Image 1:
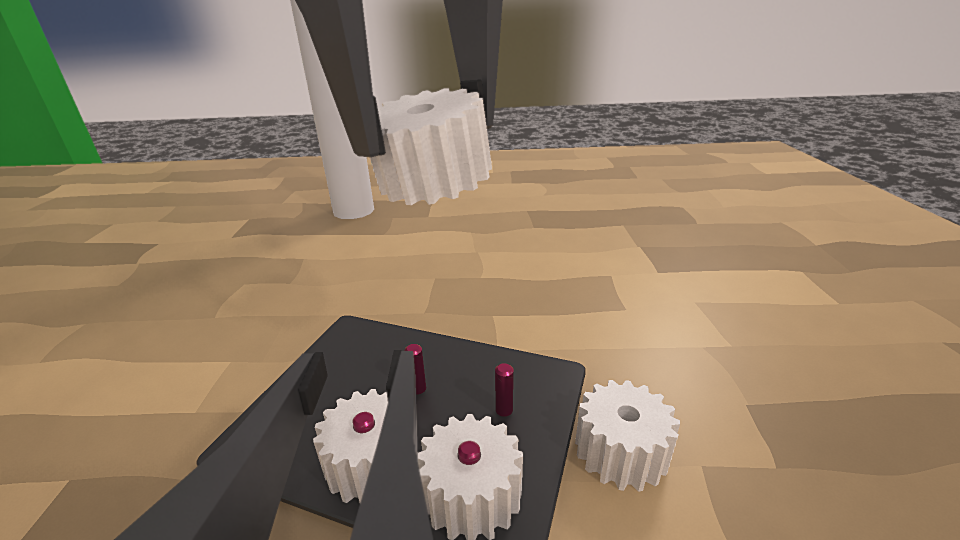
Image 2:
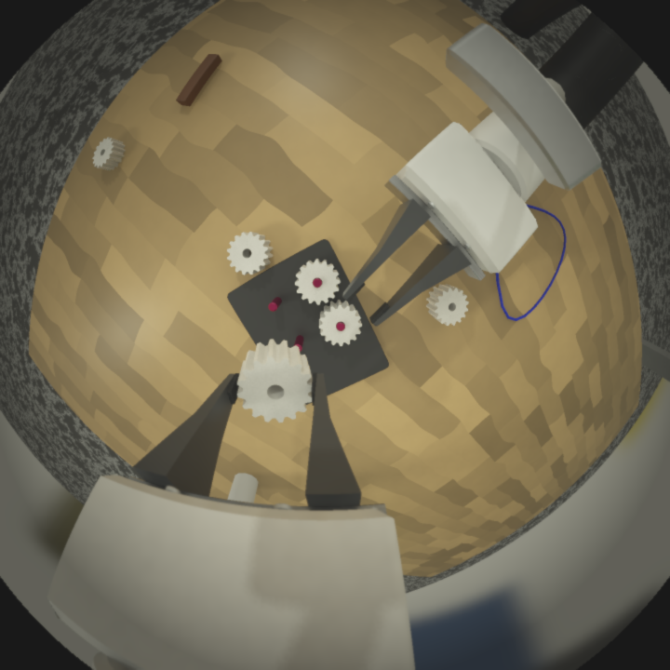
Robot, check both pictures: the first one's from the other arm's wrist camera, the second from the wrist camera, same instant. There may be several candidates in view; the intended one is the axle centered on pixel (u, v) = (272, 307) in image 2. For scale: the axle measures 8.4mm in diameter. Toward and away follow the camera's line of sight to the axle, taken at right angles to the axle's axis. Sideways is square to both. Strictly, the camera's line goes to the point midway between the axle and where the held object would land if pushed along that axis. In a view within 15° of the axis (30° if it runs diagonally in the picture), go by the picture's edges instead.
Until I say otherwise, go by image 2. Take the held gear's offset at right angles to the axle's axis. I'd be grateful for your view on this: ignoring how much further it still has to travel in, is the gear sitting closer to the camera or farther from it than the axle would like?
farther

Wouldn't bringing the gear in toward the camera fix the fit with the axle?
Yes

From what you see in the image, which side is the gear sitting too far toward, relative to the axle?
The right

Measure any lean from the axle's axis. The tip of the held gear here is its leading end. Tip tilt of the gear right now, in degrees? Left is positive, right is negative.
+8°

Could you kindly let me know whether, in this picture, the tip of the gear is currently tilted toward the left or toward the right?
The tip is tilted toward the left.

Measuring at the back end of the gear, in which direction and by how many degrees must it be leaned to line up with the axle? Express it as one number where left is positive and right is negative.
+8°
